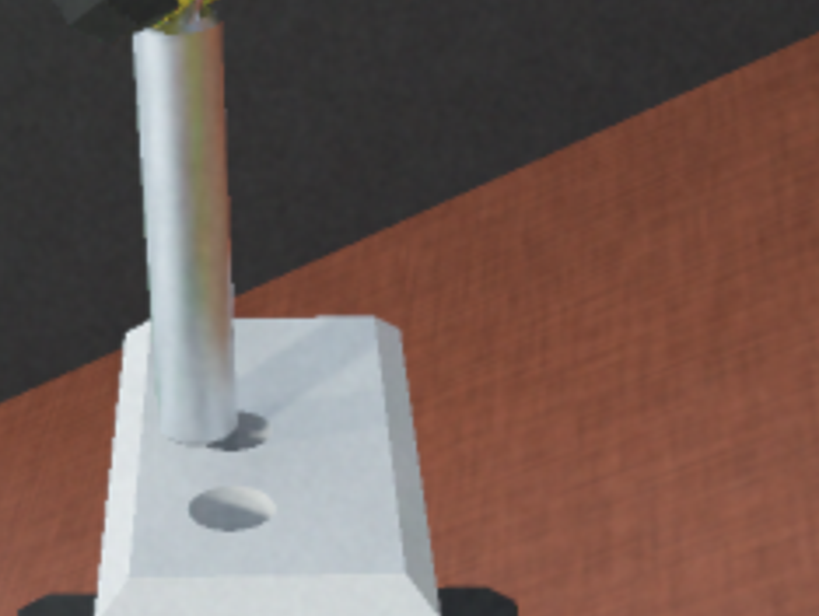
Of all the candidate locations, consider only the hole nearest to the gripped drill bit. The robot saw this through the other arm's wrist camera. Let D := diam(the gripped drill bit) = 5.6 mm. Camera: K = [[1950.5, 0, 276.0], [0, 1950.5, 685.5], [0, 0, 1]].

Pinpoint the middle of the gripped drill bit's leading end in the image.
(198, 431)
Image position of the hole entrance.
(232, 430)
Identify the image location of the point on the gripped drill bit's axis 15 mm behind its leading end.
(187, 231)
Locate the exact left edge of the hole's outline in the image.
(191, 432)
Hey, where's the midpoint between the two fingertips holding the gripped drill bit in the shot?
(200, 1)
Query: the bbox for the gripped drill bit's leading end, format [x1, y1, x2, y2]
[167, 416, 229, 446]
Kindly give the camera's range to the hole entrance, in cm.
14.1 cm
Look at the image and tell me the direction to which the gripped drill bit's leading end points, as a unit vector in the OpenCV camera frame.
[0.02, 0.82, 0.58]
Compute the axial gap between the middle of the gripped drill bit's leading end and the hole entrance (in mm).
0.2
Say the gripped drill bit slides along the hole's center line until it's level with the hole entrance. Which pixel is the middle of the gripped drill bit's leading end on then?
(198, 433)
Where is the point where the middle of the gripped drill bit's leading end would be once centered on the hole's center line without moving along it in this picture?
(232, 428)
